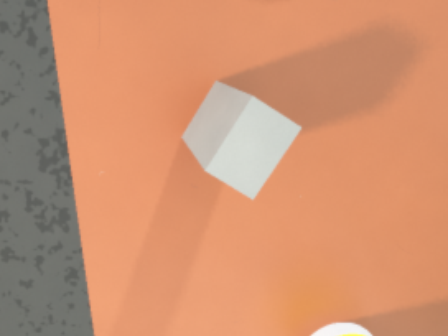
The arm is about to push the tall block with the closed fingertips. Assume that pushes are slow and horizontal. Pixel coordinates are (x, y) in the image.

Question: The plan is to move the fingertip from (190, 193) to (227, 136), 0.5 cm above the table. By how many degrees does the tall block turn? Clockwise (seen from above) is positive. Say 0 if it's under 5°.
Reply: -35
